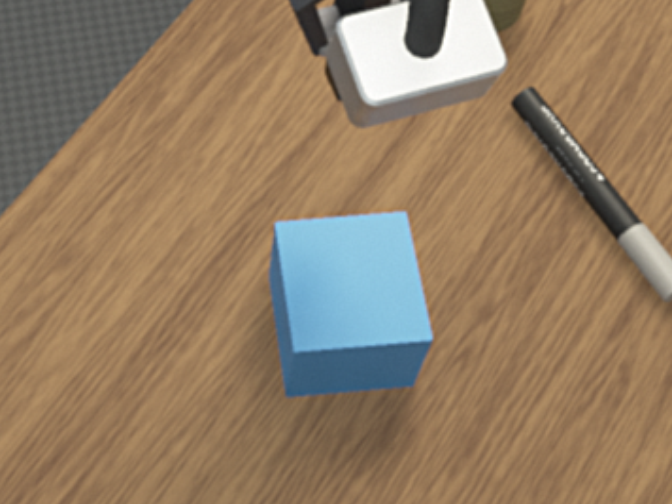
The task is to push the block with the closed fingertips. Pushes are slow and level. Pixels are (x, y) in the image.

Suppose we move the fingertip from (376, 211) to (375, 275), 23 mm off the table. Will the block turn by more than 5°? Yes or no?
Yes
